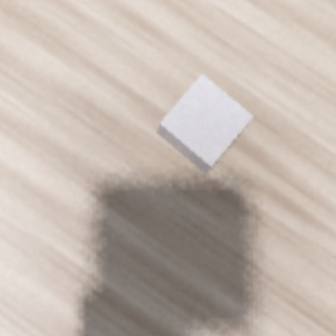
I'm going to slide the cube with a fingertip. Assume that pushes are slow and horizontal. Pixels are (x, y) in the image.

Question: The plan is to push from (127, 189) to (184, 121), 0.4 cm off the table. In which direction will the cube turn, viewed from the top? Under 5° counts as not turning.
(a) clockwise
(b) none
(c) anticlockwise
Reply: a
